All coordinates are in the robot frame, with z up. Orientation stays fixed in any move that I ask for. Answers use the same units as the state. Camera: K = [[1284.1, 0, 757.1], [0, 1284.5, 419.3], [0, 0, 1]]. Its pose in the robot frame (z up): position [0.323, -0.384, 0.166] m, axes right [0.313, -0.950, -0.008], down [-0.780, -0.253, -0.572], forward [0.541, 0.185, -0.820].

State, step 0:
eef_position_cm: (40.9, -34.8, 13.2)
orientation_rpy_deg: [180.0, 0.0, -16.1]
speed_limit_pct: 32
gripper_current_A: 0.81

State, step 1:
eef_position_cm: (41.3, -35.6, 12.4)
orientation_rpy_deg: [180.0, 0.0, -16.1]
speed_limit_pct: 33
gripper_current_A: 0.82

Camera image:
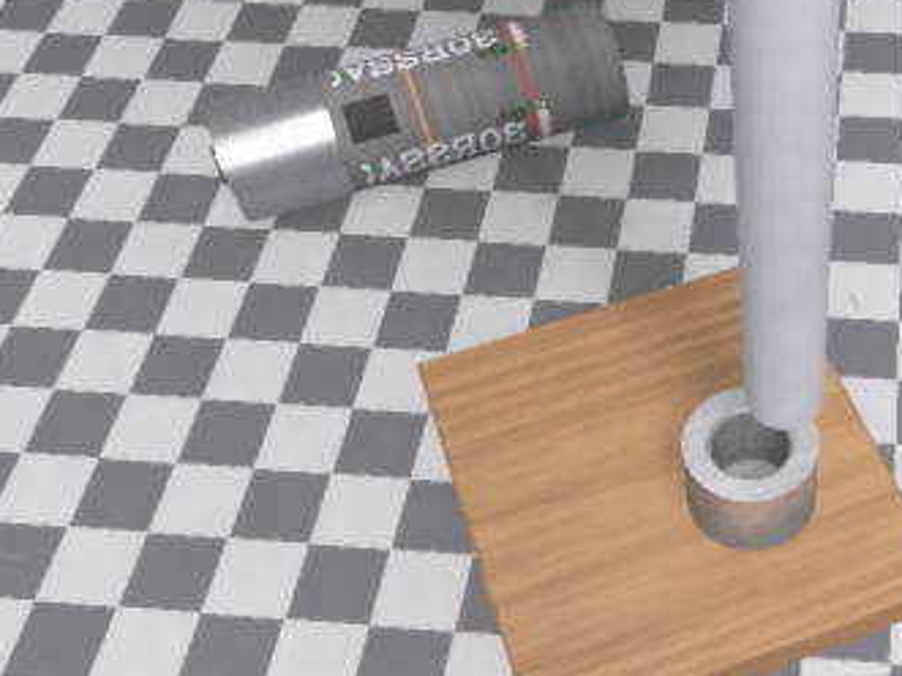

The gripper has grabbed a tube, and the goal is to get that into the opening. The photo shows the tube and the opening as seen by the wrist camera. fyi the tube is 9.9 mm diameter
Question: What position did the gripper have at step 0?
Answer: (40.9, -34.8, 13.2)
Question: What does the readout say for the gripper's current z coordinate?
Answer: 12.4
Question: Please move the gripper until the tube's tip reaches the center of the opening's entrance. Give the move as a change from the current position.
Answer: (0.1, 0.5, -1.5)
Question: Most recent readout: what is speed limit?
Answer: 33%
